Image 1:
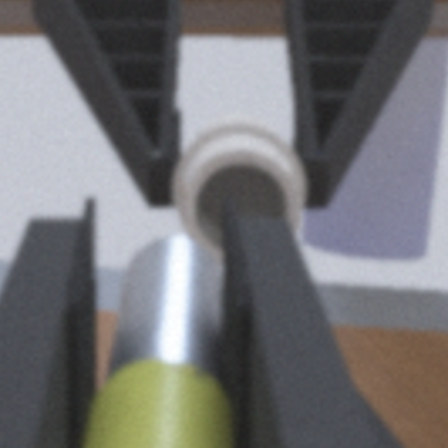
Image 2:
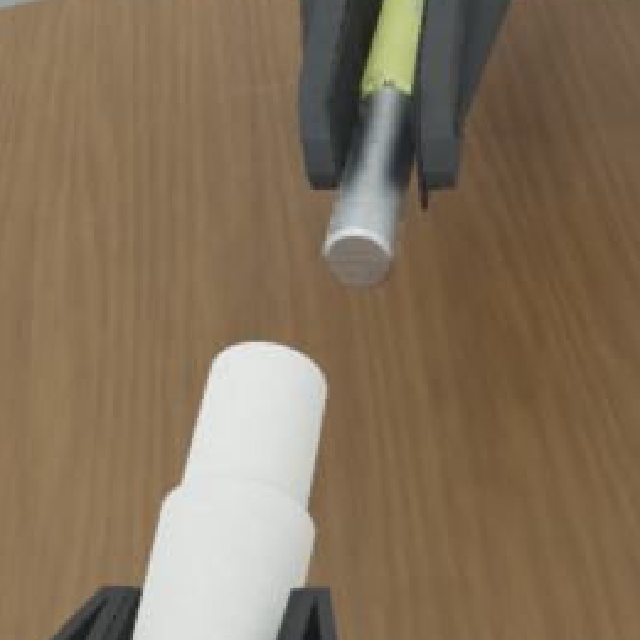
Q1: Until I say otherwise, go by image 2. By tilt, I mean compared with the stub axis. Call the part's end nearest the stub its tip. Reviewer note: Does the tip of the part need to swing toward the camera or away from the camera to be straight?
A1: The tip needs to swing 6° away from the camera.

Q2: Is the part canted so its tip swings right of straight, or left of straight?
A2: Left

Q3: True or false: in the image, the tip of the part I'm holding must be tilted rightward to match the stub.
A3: True

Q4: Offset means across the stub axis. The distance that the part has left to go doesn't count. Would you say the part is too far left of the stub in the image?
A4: Yes
